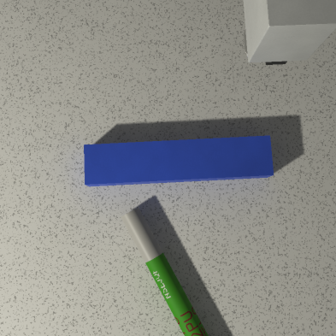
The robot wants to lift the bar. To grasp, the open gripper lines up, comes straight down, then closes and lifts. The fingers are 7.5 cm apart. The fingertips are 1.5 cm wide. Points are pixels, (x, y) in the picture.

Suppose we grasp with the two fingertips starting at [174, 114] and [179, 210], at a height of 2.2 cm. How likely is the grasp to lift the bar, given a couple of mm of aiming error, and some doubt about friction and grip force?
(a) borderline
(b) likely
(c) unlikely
a
